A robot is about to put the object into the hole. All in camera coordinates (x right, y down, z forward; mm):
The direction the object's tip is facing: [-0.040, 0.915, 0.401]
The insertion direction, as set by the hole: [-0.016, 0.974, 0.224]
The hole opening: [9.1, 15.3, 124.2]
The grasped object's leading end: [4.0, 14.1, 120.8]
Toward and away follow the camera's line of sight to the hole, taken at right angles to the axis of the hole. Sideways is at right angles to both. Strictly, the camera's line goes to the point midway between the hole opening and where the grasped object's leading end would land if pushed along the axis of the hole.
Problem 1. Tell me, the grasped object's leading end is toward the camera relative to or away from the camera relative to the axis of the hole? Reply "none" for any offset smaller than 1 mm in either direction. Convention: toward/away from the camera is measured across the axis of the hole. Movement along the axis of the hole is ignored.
toward
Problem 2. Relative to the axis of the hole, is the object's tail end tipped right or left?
right
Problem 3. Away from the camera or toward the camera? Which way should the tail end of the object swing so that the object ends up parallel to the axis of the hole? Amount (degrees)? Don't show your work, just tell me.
away, 10.6°
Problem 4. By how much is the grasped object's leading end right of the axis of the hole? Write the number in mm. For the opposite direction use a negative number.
-4.9
